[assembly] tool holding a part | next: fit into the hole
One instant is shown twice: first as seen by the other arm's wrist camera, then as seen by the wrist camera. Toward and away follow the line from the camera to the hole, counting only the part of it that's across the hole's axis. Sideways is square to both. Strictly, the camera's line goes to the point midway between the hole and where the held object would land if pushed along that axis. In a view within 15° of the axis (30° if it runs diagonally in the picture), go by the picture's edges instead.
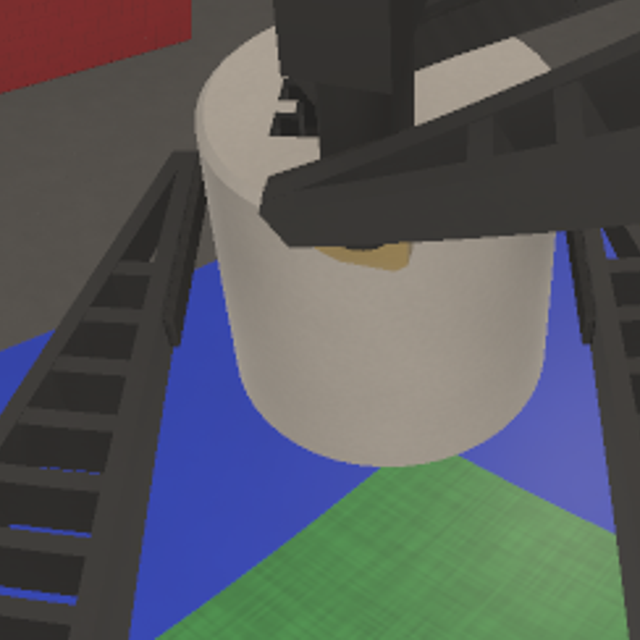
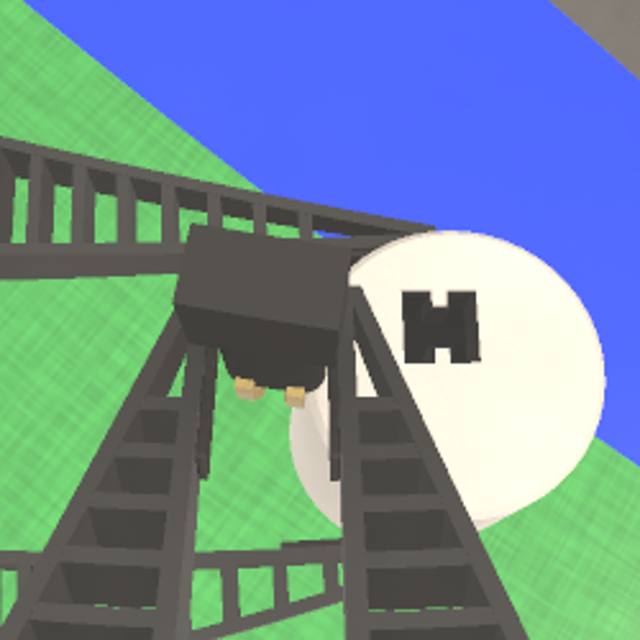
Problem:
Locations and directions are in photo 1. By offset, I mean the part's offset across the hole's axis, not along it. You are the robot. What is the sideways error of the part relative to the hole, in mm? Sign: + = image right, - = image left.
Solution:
+4 mm

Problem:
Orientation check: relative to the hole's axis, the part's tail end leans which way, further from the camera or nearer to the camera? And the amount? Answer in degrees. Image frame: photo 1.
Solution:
nearer, 4.3 degrees

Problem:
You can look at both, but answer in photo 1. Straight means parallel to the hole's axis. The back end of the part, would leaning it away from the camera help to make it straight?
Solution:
Yes

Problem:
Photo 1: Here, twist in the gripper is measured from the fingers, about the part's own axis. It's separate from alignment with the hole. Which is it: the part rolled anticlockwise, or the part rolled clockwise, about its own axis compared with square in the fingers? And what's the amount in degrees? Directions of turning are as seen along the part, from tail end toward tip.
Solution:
clockwise, 9.9 degrees

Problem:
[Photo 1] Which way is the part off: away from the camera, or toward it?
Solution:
toward

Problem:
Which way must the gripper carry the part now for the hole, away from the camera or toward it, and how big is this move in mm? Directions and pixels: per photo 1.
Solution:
Away from the camera, 23 mm.

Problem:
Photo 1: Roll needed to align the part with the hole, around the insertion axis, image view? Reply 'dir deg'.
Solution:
ccw 9.9

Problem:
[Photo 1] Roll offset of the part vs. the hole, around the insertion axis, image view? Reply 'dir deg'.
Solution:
cw 9.9
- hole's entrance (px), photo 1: [323, 108]
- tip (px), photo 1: [374, 245]
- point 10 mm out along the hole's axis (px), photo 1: [317, 33]
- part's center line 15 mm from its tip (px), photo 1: [368, 131]
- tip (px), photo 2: [277, 378]
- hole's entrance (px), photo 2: [440, 326]
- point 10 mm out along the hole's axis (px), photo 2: [454, 303]
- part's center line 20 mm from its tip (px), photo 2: [271, 336]
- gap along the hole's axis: 1 mm
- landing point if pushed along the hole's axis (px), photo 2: [277, 379]
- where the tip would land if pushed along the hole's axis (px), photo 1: [374, 253]

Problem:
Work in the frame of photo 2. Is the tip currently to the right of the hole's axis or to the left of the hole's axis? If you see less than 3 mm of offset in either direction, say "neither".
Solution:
left

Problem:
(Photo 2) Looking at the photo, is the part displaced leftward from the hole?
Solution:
Yes

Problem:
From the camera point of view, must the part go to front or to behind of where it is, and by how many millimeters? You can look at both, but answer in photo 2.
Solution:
To behind, 16 mm
